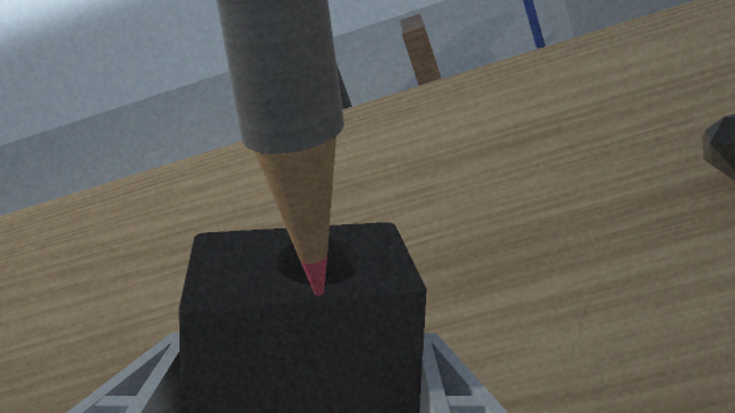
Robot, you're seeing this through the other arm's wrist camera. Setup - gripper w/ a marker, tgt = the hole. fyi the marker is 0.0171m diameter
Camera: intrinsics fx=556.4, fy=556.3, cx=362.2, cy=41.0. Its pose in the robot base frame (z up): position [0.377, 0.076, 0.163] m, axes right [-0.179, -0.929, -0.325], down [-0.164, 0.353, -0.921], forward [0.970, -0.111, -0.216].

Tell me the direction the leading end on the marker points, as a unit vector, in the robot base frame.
[0.08, 0.20, -0.98]
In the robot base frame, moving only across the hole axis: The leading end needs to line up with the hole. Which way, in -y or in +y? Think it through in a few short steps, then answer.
Move right ≈ -0.1 mm, along [-0.12, -0.93, -0.36]
Move away from the camera ≈ 14.7 mm, along [0.99, -0.11, -0.04]
y: -0.1 × -0.93 + 14.7 × -0.11 = -1.5 mm
So: -y
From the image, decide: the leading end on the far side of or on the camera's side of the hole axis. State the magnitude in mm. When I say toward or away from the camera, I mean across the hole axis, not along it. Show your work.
Leading end at (319, 292), hole at (319, 259)
Gap along the axis ≈ 2.4 mm
Pushed straight in, it lands at (318, 304)
Its miss has a component of 44.2 px towards the camera
Scale that way ≈ 3.0 px/mm
Offset = 44.2 / 3.0 = 14.7 mm
So: 14.7 mm to the camera's side
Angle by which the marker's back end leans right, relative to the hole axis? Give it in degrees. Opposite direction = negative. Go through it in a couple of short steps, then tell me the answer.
Leading end at (319, 292)
50 mm back along its center line: (277, 26)
If it were straight, that would be at (325, 18)
The difference has a component of 47.4 px left
At about 6.18 px/mm, that's 47.4 / 6.18 = 7.7 mm
Its back end leans asin(7.7 / 50) = 9° that way, so its leading end points right
So: -9
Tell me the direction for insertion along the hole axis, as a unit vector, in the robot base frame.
[0.00, 0.36, -0.93]
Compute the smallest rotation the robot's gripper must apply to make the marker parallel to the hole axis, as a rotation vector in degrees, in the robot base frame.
[9, 4, 2]
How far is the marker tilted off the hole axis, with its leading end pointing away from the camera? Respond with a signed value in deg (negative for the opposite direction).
6
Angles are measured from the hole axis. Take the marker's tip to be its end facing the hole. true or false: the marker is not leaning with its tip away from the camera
false
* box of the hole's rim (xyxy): [276, 238, 361, 285]
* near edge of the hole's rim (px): (318, 285)
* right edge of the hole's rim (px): (361, 259)
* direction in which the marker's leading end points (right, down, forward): [0.11, 0.96, 0.26]
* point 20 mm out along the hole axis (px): (321, 168)
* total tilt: 10 degrees
